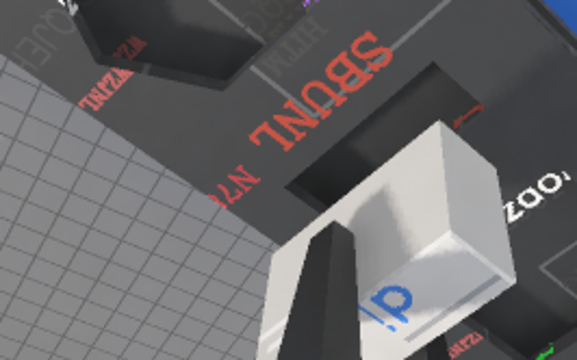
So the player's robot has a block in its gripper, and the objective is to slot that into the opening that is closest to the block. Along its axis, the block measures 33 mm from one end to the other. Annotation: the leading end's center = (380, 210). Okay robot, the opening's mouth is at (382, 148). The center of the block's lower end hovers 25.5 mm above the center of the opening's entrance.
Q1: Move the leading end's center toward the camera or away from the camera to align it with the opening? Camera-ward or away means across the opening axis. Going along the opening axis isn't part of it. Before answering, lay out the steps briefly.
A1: Leading end at (380, 210), opening at (382, 148)
Gap along the axis ≈ 25.5 mm
Pushed straight in, it lands at (381, 138)
Its miss has a component of 10.1 px toward the camera
Scale that way ≈ 3.6 px/mm
Offset = 10.1 / 3.6 = 2.8 mm
Answer: away

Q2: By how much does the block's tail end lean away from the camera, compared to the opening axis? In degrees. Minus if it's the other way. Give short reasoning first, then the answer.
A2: Leading end at (380, 210)
30 mm back along its center line: (380, 321)
If it were straight, that would be at (380, 321)
The difference has a component of 0.1 px toward the camera
At about 4.05 px/mm, that's 0.1 / 4.05 = 0.0 mm
Its tail end leans asin(0.0 / 30) = 0° that way
Answer: 0
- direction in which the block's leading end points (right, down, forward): [-0.04, -0.56, 0.82]
